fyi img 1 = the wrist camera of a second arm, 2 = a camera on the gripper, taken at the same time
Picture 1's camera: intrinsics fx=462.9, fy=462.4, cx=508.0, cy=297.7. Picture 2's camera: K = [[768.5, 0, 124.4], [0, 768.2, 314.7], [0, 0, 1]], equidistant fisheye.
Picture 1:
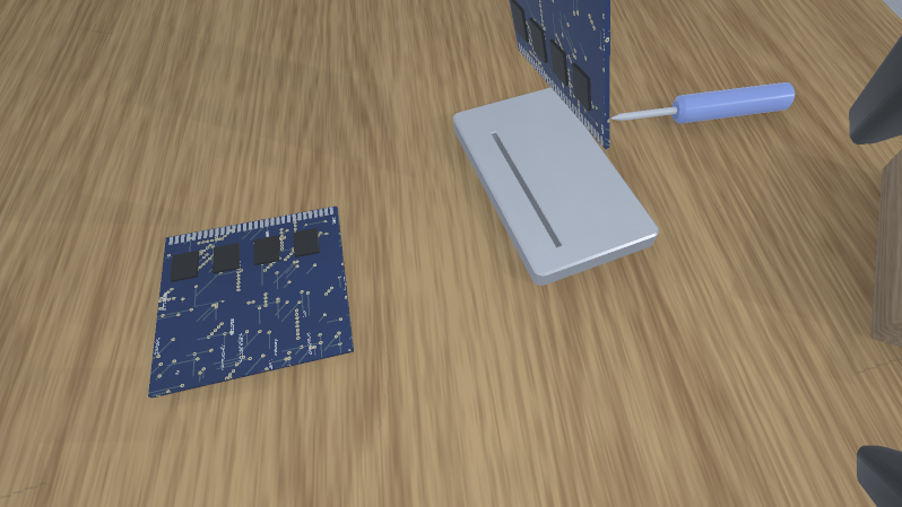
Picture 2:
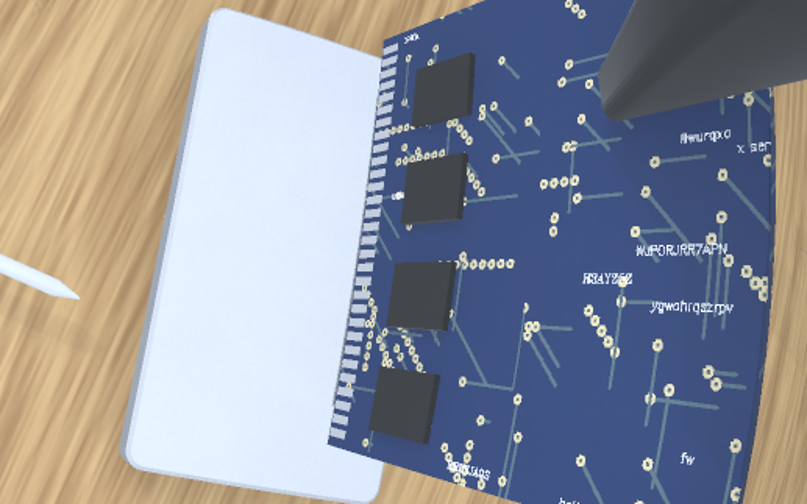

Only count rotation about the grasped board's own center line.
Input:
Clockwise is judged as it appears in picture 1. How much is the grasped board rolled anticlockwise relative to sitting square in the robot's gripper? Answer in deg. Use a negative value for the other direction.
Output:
-10.7

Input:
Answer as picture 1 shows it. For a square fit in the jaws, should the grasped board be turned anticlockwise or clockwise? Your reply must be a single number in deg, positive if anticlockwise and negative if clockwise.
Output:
10.7

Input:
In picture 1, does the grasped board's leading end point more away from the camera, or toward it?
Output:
away

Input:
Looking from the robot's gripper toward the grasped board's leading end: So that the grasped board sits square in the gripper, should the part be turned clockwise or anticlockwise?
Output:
anticlockwise

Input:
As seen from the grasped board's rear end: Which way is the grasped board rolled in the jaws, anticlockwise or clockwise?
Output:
clockwise
